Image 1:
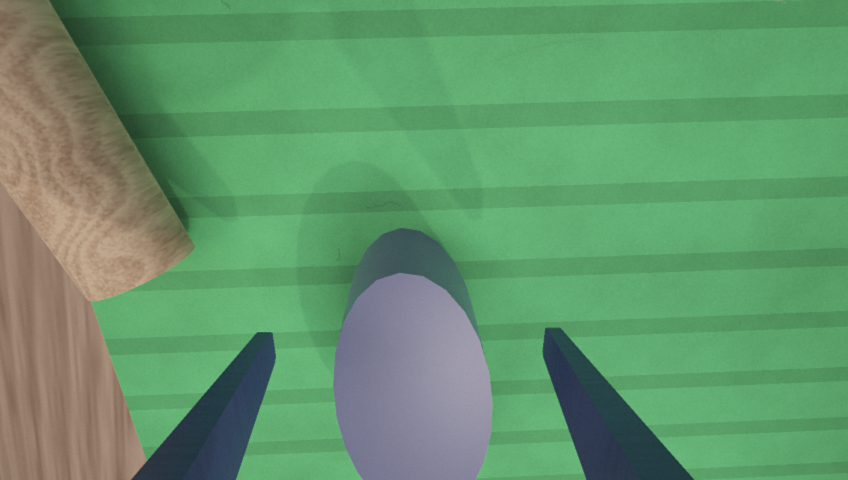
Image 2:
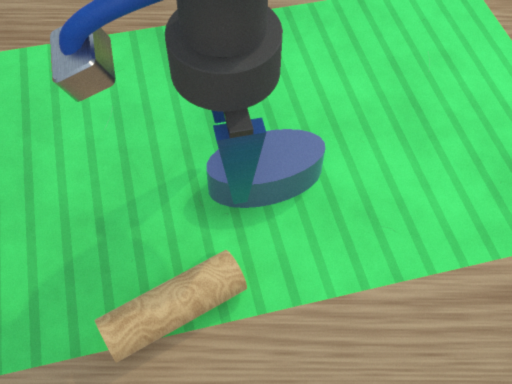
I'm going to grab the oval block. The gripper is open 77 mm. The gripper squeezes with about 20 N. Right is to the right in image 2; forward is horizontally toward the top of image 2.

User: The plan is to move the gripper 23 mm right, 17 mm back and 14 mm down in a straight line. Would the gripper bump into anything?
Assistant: Yes
